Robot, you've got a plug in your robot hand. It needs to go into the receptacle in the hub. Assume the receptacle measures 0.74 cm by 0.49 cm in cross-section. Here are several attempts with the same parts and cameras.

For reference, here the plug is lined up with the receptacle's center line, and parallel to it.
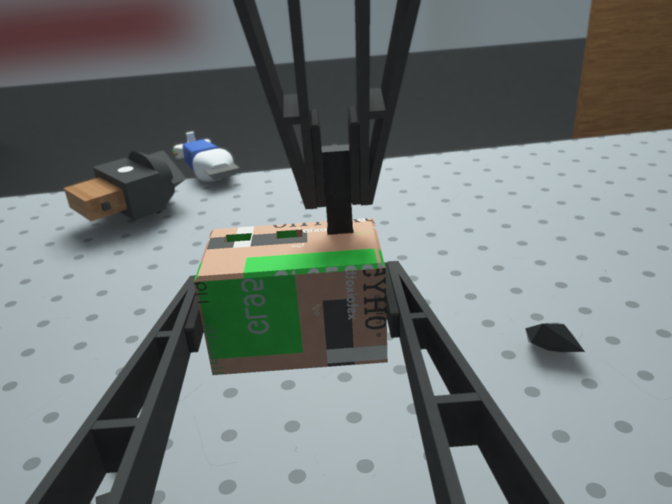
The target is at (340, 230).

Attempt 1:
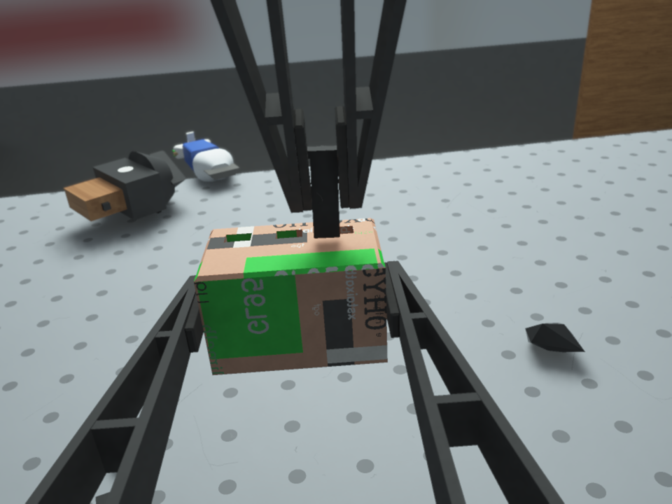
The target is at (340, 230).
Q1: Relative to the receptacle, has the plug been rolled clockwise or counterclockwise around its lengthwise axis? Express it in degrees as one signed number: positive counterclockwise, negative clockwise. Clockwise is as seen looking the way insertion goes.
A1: 0
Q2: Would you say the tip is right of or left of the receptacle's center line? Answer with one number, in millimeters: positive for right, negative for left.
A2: -3.8
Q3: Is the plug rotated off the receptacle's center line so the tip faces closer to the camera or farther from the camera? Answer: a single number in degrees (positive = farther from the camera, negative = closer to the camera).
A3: -5
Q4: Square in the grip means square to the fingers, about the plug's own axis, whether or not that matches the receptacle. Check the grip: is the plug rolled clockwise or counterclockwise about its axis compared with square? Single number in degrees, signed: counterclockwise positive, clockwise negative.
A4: 0
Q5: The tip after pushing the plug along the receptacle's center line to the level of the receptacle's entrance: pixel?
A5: (327, 241)
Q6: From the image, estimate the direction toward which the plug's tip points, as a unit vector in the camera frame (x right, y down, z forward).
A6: [0.03, 0.93, 0.38]

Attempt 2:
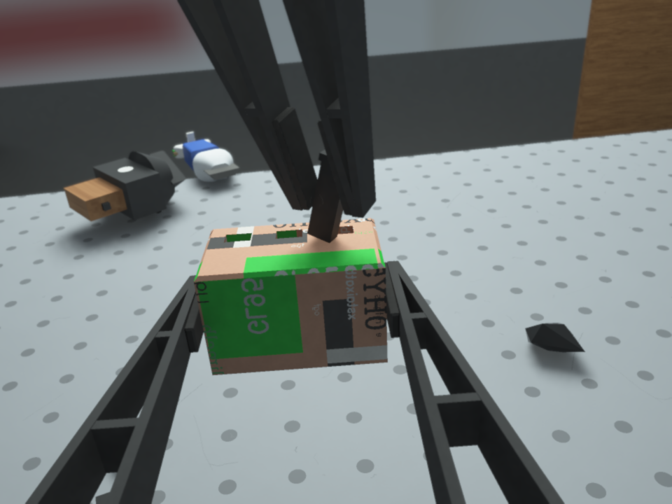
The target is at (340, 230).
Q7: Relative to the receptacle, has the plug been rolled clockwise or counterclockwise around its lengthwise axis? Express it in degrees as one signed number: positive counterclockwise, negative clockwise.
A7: -29
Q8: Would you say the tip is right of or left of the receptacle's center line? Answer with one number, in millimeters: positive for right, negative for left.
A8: -5.1
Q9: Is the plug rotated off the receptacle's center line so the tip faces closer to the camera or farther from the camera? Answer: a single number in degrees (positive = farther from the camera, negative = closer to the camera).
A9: +4
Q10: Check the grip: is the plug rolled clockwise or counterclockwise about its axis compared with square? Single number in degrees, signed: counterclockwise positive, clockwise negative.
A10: +7
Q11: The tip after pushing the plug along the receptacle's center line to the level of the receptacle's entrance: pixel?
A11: (322, 239)
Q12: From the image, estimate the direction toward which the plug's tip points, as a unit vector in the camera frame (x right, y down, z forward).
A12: [-0.19, 0.84, 0.50]

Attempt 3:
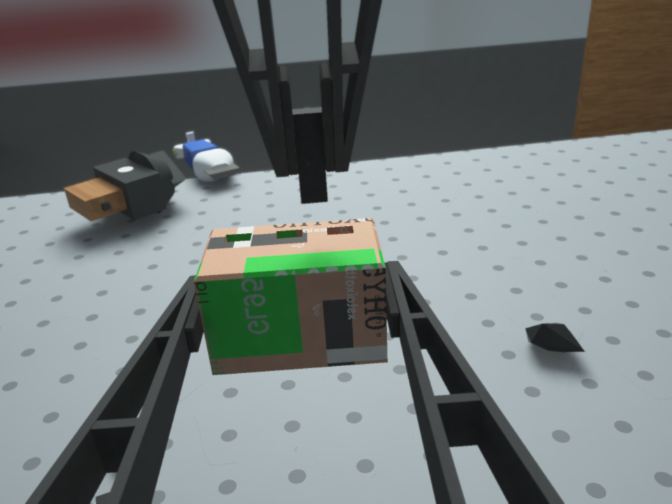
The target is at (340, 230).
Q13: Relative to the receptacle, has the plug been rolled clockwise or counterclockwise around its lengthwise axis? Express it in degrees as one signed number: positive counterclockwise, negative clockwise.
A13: +2
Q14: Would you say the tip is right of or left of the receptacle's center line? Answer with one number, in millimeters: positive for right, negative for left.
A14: -6.4
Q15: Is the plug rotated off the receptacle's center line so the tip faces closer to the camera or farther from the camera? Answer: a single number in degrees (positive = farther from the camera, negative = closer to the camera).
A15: 0
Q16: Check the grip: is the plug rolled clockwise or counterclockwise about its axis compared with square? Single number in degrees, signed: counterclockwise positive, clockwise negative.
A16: 0
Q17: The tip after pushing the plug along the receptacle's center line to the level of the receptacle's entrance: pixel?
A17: (317, 240)
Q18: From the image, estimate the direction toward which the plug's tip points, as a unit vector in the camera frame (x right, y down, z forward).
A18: [0.06, 0.88, 0.46]

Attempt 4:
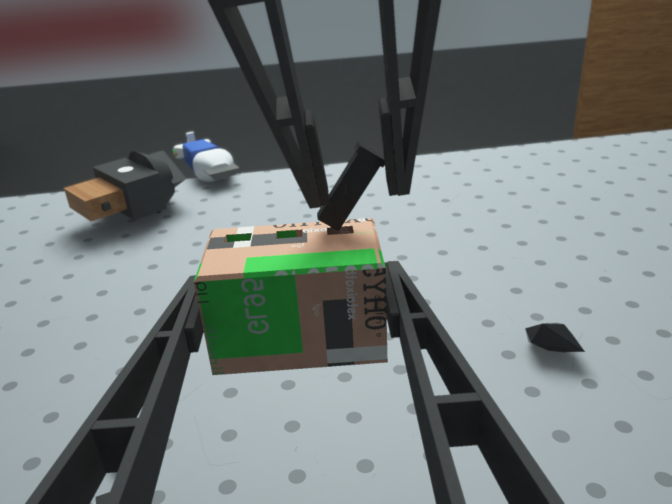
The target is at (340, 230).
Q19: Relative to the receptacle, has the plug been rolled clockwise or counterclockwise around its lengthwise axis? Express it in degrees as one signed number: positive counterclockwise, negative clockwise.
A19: 0
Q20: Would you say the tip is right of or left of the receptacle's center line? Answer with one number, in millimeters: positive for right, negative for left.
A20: -3.4
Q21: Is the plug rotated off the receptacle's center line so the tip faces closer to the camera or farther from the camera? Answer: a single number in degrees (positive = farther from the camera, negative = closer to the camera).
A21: -4
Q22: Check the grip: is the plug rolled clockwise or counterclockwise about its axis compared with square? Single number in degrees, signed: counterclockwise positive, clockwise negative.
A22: +4
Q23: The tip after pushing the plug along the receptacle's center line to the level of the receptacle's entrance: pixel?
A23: (327, 229)
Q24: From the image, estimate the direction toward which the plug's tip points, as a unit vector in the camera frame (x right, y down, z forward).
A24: [-0.51, 0.79, 0.33]

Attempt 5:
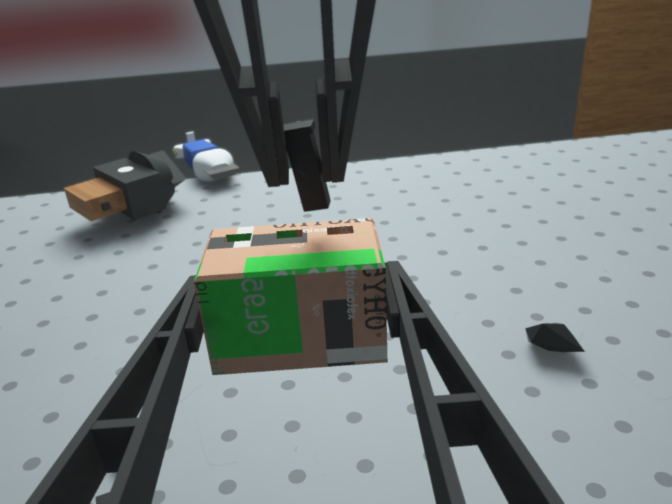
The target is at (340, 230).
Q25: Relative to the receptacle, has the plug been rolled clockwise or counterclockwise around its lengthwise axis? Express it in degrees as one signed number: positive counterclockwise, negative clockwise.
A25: -10
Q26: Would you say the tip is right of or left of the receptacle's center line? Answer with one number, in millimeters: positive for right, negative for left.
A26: -5.8
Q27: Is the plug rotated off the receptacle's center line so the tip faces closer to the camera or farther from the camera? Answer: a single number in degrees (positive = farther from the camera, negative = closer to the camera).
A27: +3
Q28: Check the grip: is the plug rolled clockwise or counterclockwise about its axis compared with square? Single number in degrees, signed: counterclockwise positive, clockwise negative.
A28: -10
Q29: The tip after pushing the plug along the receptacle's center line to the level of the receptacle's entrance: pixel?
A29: (319, 231)
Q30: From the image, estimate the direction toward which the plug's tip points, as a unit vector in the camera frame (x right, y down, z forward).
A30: [0.22, 0.84, 0.50]
